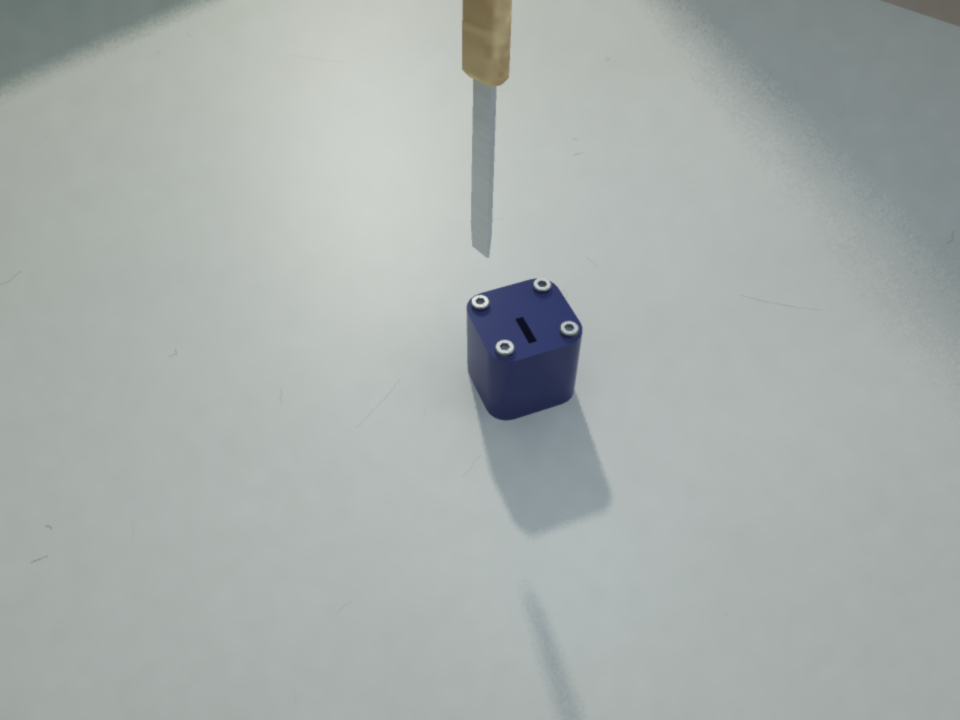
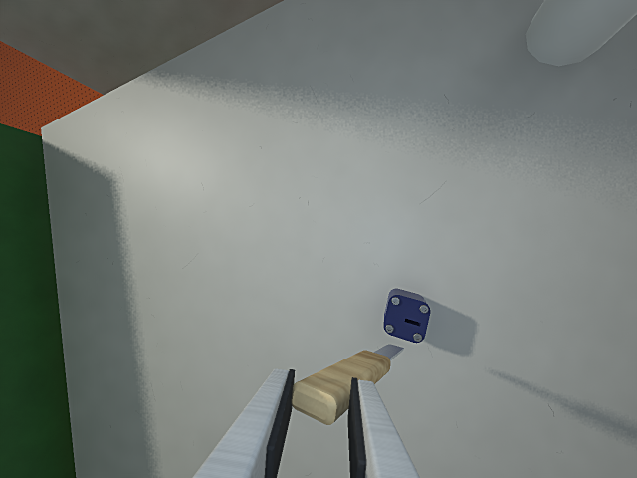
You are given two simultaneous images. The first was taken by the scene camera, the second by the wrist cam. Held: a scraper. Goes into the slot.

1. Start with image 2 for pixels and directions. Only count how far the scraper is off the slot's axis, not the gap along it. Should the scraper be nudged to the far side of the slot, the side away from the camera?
No

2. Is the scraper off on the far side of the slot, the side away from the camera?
Yes

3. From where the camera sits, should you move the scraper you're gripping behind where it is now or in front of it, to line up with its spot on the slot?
In front

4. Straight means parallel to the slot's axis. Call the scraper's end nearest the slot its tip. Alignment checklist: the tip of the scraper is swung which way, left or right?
right

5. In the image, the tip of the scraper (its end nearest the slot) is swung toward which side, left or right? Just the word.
right

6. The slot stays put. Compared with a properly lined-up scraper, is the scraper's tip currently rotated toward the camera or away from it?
The tip is rotated 13° away from the camera.

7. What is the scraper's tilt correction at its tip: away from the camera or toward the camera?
The tip needs 13° toward the camera.

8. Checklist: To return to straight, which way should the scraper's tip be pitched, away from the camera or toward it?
The tip should be pitched 13° toward the camera.

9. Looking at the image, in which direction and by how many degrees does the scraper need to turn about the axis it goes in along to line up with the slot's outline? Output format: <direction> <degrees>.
clockwise 7

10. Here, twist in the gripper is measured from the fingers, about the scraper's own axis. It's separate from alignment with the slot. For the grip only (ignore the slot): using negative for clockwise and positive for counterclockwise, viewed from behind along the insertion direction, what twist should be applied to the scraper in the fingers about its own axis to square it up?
4°

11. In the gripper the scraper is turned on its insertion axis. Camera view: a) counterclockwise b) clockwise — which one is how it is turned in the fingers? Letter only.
b

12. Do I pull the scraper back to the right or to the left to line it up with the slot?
right
